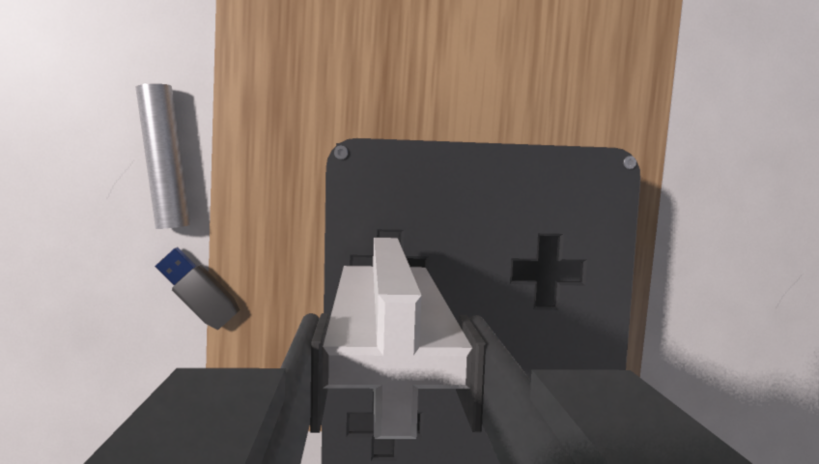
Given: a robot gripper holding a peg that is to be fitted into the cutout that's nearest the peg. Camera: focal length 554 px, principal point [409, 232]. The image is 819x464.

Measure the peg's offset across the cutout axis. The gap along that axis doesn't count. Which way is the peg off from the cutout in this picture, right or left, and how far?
Left, 2.4 mm
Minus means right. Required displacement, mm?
-2.4 mm
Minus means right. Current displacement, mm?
2.4 mm
